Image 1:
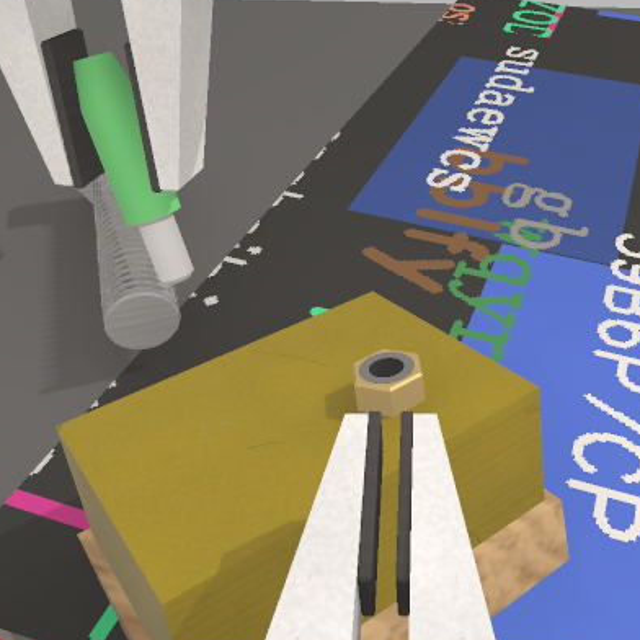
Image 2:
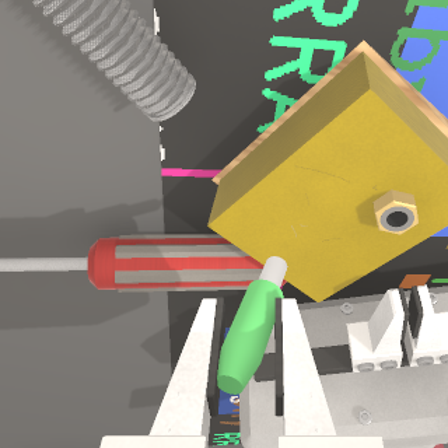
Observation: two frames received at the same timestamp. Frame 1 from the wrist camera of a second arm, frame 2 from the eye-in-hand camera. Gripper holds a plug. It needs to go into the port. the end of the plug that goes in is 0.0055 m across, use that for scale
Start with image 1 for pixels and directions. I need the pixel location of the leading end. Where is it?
(178, 279)

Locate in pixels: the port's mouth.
(386, 367)

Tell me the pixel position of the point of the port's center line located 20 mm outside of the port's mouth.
(371, 256)

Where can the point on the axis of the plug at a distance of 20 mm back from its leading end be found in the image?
(132, 160)

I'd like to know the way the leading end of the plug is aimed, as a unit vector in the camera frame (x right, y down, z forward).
[0.26, 0.92, 0.29]

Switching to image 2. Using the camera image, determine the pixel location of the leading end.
(277, 262)

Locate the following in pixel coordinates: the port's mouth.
(397, 219)

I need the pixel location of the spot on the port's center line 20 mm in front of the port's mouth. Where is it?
(407, 273)

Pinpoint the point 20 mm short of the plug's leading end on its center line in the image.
(254, 322)

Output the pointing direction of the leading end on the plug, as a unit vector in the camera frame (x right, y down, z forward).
[0.27, -0.53, 0.80]

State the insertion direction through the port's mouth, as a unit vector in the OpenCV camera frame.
[0.08, -0.62, 0.78]

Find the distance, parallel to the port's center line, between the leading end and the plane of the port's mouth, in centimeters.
1.72 cm

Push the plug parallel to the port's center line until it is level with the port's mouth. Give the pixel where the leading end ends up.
(281, 218)

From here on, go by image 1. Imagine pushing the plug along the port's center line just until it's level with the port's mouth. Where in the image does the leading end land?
(201, 370)

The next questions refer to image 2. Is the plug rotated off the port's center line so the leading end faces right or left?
Right

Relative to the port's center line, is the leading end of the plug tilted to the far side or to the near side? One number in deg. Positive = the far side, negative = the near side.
+6.1

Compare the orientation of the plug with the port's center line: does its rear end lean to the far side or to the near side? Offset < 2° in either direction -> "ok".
Near side

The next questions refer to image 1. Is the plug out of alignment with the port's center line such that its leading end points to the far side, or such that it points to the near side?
Near side

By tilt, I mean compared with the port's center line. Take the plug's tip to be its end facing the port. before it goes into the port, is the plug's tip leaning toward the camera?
yes
